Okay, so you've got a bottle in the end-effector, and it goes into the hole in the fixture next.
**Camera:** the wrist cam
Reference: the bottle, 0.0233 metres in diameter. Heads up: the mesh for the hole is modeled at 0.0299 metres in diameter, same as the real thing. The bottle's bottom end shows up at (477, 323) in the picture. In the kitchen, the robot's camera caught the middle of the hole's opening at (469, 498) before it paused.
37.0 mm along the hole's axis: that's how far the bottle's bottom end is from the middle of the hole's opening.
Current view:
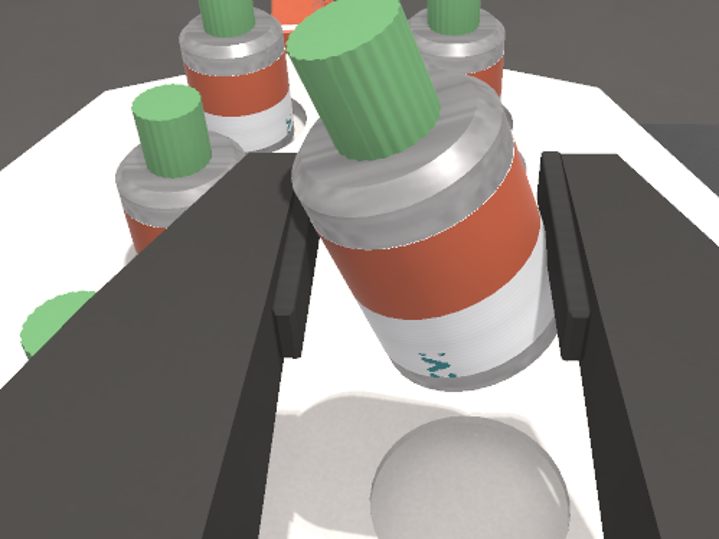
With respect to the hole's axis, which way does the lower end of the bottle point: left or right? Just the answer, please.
Right
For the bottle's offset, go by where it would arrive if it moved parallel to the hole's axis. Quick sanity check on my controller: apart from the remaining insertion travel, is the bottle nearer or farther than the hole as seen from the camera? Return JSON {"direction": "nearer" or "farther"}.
{"direction": "farther"}
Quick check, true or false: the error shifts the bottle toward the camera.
False
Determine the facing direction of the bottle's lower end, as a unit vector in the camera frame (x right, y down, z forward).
[0.34, 0.73, 0.59]
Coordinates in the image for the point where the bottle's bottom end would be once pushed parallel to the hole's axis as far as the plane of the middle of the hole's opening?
(468, 489)
